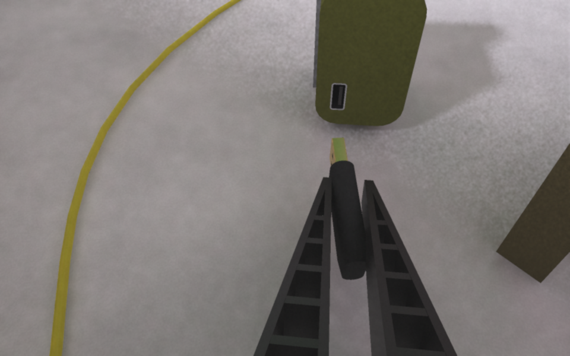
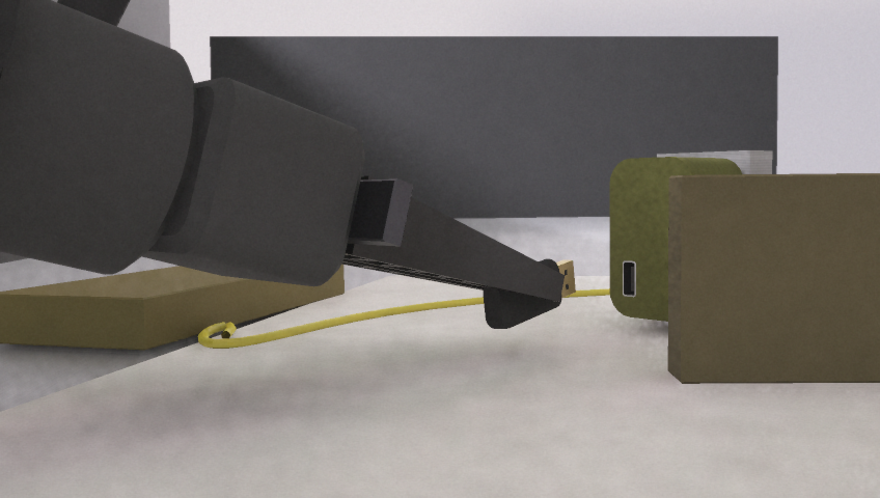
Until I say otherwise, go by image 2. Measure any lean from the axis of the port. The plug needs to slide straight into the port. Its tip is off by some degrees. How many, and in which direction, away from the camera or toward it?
7 degrees, away from the camera.

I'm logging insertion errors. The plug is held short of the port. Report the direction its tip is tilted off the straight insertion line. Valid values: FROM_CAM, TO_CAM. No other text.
FROM_CAM

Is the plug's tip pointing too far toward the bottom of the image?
No

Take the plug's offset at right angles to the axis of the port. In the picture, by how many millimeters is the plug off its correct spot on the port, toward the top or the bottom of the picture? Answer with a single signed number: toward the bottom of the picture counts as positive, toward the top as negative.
-3.5 mm

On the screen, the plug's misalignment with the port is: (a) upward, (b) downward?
(a) upward

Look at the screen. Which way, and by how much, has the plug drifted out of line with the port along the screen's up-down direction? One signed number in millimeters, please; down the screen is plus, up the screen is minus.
-3.5 mm
